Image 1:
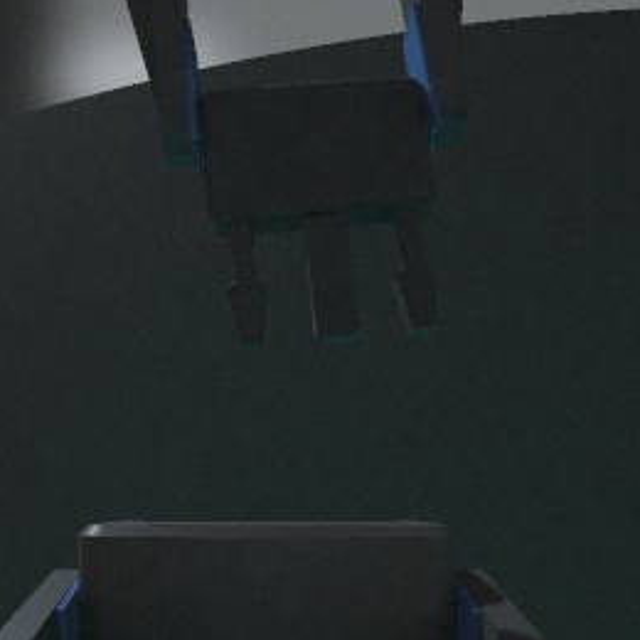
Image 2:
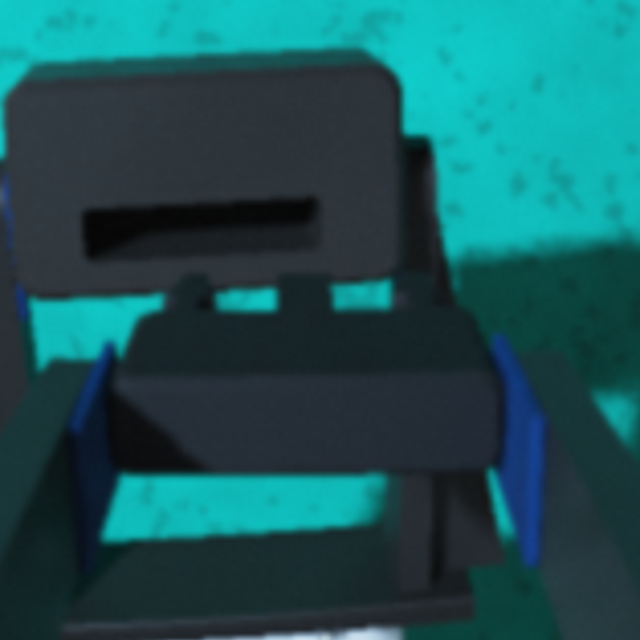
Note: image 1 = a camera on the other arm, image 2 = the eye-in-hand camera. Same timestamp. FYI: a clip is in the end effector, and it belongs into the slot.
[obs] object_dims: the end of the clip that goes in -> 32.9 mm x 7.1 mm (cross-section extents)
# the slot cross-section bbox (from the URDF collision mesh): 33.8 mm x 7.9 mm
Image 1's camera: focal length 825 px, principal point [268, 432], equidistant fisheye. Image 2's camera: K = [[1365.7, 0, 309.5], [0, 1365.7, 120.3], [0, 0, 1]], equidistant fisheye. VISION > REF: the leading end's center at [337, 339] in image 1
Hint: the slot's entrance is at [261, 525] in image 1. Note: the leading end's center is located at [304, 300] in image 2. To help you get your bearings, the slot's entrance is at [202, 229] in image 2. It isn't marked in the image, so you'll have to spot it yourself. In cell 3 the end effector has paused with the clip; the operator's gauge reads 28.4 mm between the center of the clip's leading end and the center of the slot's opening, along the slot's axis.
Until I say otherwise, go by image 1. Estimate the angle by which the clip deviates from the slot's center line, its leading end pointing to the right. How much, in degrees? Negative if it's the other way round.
5

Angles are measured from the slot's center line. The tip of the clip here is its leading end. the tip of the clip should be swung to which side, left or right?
left

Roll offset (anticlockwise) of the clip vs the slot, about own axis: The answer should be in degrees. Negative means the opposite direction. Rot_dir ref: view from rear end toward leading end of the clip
-1

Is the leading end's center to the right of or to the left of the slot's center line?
right

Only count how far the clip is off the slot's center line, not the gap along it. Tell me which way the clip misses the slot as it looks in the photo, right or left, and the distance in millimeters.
Right, 12 millimeters

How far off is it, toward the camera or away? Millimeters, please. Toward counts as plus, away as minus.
+2 mm

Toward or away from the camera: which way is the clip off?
Toward the camera
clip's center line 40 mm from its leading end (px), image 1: [310, 108]
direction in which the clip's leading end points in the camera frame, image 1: [0.09, 0.99, -0.11]
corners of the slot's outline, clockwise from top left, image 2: [80, 208], [320, 195], [322, 250], [84, 263]
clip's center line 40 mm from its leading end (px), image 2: [306, 419]
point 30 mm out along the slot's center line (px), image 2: [207, 291]
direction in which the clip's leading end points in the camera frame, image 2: [-0.01, -0.15, 0.99]
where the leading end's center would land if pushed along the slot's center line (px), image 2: [285, 241]
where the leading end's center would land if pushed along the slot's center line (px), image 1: [338, 525]

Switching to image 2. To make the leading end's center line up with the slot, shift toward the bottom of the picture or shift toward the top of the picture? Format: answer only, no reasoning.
up

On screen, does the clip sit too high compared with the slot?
No
